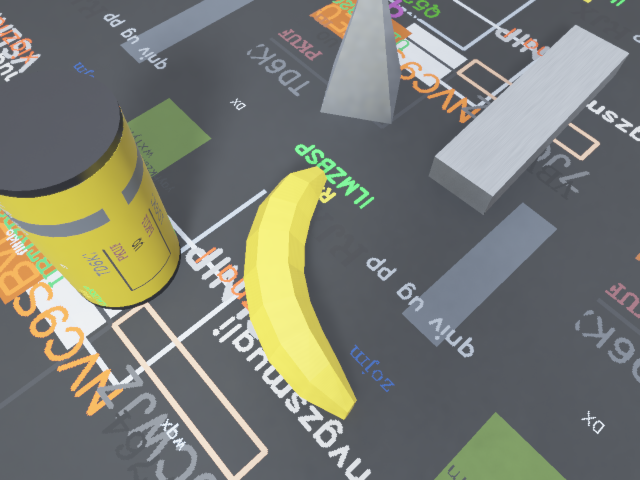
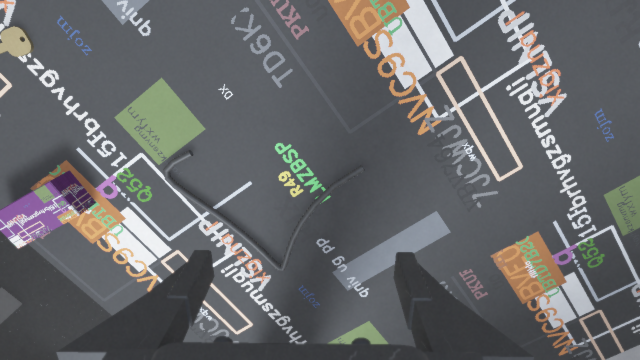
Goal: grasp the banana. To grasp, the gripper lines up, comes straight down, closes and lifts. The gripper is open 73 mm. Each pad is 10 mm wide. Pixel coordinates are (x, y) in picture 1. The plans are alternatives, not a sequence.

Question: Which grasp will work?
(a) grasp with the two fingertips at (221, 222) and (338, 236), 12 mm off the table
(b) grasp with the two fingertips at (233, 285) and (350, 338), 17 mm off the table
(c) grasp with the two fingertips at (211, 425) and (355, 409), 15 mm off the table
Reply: (a)
